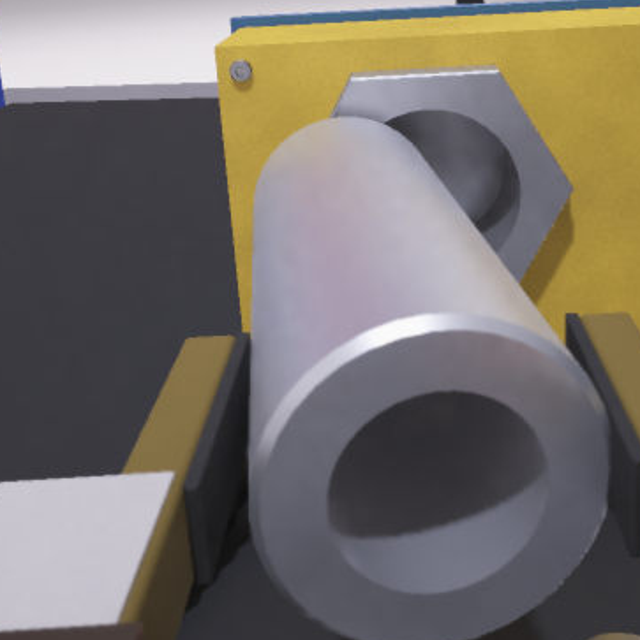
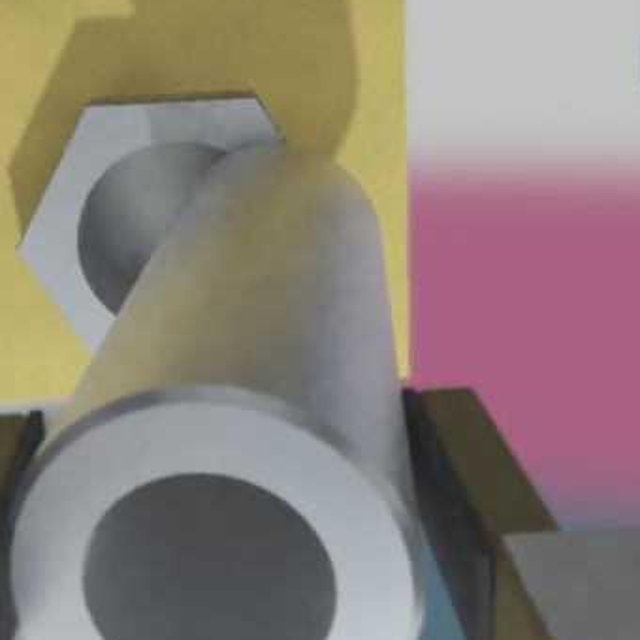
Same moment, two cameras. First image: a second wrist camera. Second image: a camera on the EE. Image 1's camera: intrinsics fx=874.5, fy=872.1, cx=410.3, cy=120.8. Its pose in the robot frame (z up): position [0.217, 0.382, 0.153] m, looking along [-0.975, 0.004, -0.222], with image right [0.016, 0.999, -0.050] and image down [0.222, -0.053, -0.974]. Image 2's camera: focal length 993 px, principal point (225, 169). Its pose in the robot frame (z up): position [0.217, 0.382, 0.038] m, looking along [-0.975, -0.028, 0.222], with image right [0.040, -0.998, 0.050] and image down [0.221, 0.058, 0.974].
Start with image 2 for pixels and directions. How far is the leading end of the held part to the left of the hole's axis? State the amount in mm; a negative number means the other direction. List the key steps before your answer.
Leading end at (277, 244), hole at (179, 241)
Gap along the axis ≈ 4.0 mm
Pushed straight in, it lands at (275, 238)
Its miss has a component of 95.8 px to the right
Scale that way ≈ 5.19 px/mm
Offset = 95.8 / 5.19 = 18.5 mm
So: -18.5
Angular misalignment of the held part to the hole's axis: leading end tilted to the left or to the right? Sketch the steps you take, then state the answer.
Leading end at (277, 244)
50 mm back along its center line: (255, 354)
If it were straight, that would be at (305, 350)
The difference has a component of 50.4 px to the left
At about 7.13 px/mm, that's 50.4 / 7.13 = 7.1 mm
Its back end leans asin(7.1 / 50) = 8° that way, so its leading end points to the right
So: Right
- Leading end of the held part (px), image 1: (345, 205)
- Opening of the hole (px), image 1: (430, 197)
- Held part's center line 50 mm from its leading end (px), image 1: (375, 298)
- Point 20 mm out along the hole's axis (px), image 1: (436, 228)
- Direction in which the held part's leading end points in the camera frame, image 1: [-0.17, -0.20, 0.96]
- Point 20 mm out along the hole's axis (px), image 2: (177, 275)
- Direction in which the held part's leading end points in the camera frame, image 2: [0.11, -0.24, 0.97]
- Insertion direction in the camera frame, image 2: [-0.03, -0.22, 0.97]
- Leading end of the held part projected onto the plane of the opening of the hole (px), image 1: (346, 200)
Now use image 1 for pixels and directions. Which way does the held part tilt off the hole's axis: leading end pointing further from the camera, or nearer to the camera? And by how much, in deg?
Further, 1°
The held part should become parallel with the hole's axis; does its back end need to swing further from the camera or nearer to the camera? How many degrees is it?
Further, 1°
